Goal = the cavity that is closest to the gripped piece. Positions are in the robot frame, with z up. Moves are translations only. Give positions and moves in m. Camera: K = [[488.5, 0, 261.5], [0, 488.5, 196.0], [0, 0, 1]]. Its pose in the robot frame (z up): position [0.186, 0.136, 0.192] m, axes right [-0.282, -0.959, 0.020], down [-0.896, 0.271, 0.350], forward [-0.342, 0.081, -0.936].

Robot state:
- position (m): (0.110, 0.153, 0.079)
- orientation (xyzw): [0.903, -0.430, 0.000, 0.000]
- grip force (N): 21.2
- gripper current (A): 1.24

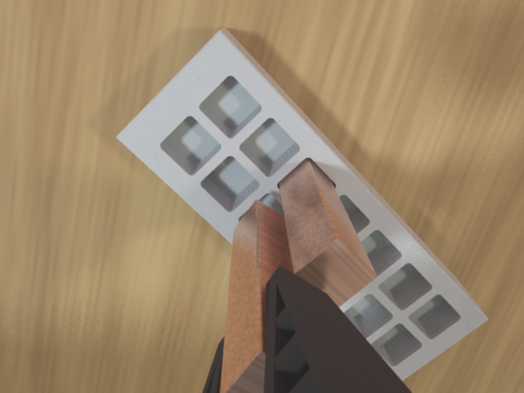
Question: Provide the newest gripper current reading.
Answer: 1.24 A
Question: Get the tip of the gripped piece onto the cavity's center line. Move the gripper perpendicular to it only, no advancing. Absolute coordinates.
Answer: (0.105, 0.152, 0.079)
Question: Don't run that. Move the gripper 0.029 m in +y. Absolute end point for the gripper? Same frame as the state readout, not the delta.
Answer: (0.110, 0.182, 0.079)
